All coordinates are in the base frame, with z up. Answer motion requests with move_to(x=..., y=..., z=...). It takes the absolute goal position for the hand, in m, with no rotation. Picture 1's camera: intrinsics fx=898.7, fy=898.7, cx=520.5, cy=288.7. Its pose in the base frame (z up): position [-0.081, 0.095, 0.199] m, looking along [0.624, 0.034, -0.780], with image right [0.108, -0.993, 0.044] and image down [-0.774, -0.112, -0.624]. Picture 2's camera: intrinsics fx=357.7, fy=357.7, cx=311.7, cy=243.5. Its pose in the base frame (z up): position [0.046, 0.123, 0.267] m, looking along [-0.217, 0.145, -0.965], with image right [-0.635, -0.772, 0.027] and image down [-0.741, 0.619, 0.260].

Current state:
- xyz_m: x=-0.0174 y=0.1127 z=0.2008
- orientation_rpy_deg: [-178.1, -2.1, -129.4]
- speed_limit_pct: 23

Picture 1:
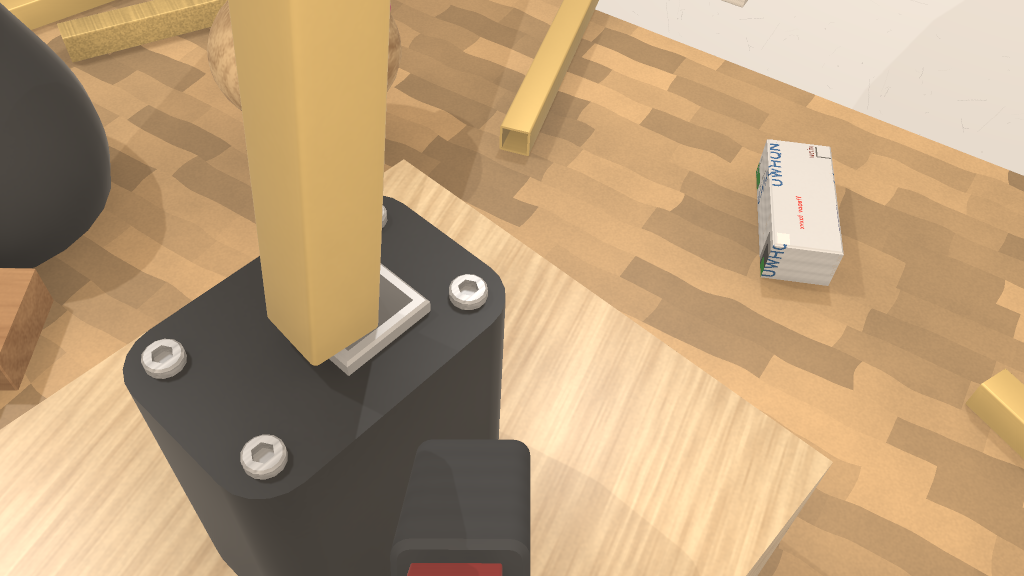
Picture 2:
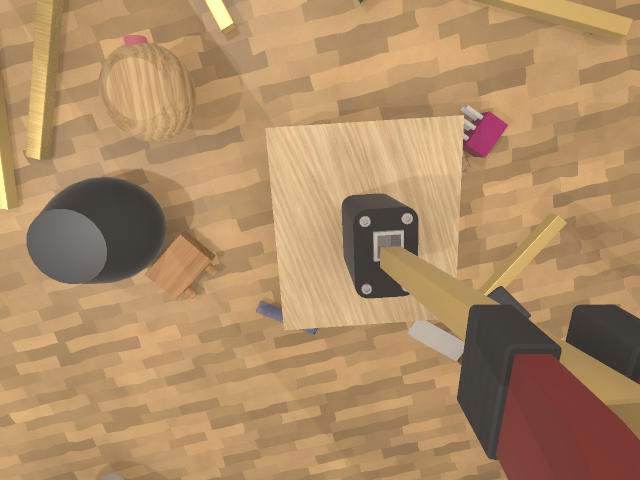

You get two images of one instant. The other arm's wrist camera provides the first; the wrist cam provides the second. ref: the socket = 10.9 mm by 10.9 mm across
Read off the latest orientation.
[-178.1, -2.1, -129.4]
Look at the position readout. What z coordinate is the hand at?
0.2008 m
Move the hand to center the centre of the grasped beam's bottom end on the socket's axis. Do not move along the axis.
move_to(x=-0.0132, y=0.1101, z=0.2008)
